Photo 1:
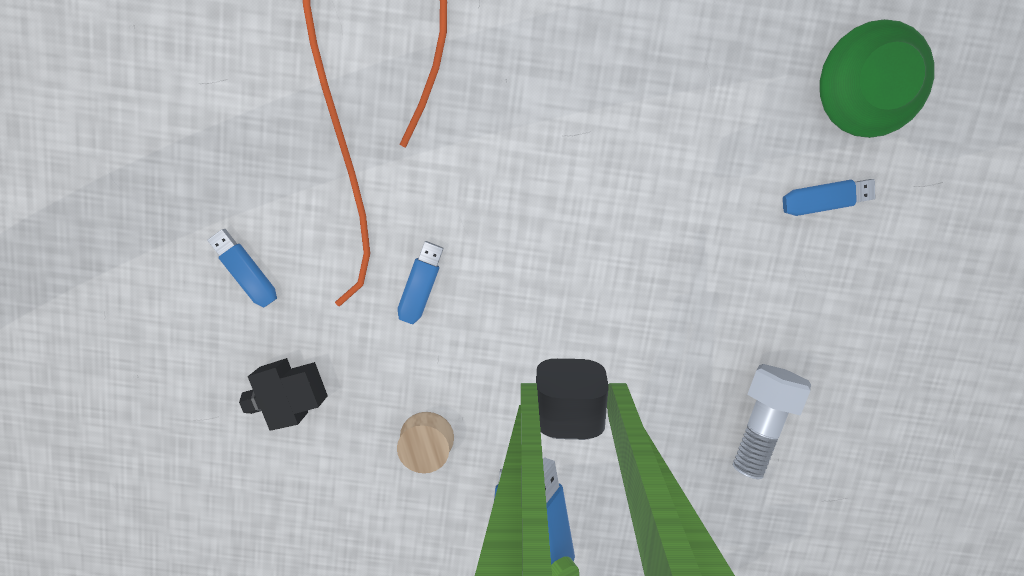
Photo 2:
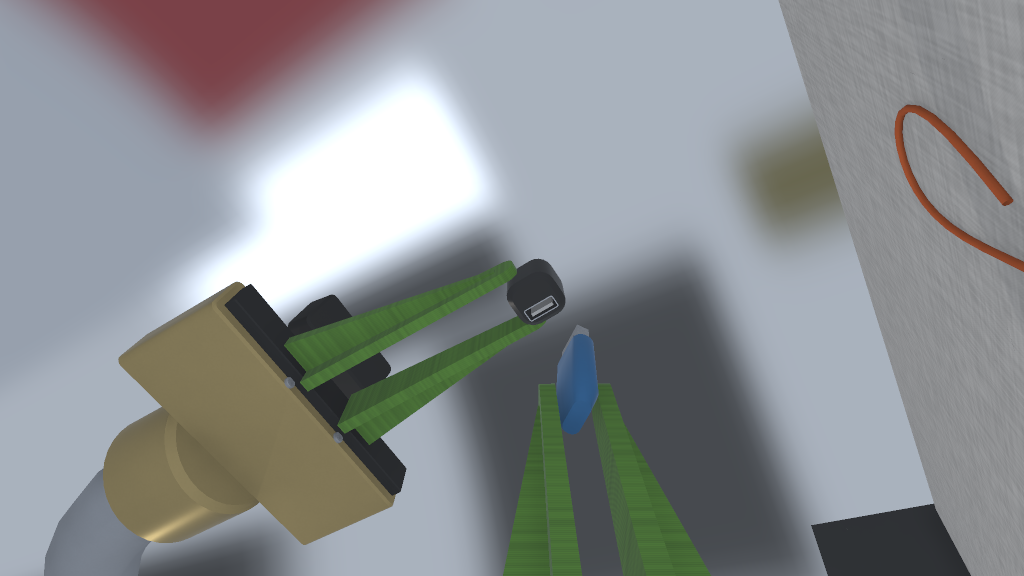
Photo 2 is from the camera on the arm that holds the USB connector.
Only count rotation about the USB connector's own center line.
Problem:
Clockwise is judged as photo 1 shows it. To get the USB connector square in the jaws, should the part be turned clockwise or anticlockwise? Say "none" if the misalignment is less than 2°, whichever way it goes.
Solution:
Clockwise

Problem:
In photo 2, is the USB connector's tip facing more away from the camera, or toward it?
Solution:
Away
